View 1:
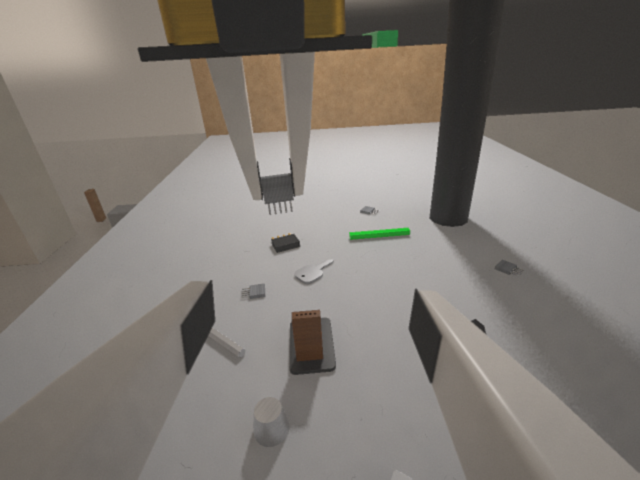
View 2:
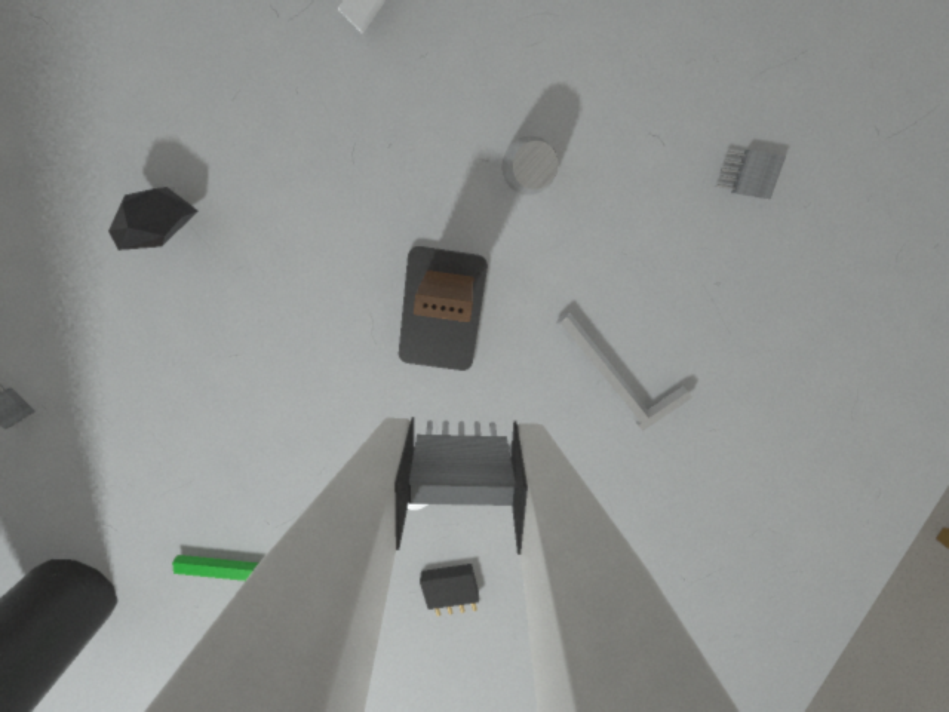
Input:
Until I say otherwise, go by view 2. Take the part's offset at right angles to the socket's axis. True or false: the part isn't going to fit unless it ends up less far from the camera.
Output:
True
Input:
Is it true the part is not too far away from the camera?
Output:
No
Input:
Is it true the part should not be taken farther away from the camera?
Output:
Yes
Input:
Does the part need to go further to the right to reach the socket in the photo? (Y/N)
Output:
N
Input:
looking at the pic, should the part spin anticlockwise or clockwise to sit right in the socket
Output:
clockwise
